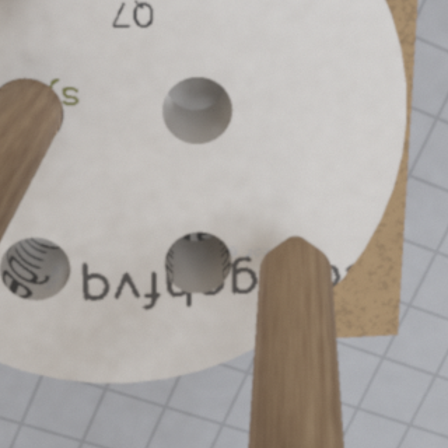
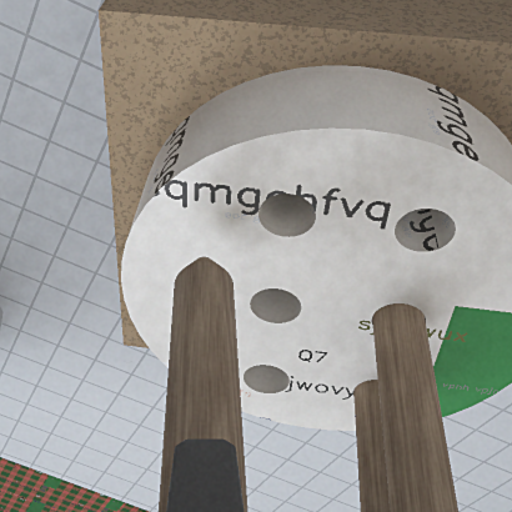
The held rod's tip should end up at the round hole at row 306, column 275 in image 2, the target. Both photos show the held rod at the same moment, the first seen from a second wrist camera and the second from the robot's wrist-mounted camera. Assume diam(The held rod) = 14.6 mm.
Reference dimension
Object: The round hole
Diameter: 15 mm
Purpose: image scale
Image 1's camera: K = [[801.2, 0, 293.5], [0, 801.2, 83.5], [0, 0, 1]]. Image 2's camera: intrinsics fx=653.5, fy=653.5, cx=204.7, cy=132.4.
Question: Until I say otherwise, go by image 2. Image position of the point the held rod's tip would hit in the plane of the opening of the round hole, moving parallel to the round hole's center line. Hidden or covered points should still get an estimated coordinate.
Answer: (210, 232)
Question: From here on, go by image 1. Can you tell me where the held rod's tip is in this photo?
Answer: (295, 246)
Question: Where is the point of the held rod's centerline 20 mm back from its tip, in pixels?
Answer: (295, 309)
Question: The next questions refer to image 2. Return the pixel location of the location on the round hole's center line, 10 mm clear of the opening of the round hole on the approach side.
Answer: (273, 334)
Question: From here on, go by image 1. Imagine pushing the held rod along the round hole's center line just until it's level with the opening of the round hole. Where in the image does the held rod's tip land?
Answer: (288, 222)
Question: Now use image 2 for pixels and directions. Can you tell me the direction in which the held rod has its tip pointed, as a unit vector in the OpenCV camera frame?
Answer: [0.00, -0.41, 0.91]
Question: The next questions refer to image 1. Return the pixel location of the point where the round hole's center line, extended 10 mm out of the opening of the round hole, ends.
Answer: (198, 124)
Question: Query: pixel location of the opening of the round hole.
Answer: (197, 110)
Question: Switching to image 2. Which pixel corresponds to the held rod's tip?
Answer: (203, 265)
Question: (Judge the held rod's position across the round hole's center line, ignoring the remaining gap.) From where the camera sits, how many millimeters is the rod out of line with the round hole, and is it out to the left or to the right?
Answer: 20.7 mm, to the left
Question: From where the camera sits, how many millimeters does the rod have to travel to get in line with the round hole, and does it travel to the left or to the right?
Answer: 20.7 mm, to the right
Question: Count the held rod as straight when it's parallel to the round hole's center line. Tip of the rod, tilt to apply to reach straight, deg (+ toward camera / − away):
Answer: 11°
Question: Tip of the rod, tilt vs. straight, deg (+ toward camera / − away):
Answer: -11°
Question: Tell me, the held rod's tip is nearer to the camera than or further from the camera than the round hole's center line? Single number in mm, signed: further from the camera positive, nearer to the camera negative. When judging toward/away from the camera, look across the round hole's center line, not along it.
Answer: -25.8
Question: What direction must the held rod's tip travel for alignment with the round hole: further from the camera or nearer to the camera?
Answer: further
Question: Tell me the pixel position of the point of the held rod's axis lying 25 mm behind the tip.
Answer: (203, 332)
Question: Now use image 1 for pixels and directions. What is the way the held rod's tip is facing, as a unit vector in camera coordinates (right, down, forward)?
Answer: [0.00, -0.41, 0.91]
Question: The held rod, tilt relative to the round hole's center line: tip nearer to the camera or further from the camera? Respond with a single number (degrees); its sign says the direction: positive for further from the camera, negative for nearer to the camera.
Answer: -9
